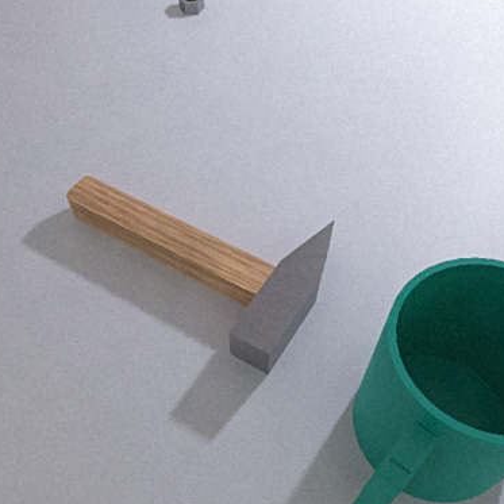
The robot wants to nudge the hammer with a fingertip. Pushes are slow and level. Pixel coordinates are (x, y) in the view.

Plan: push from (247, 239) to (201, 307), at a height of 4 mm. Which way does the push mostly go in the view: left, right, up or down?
down

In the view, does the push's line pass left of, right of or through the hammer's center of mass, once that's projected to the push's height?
Left of it

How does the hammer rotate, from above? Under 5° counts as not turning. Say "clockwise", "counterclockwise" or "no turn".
counterclockwise
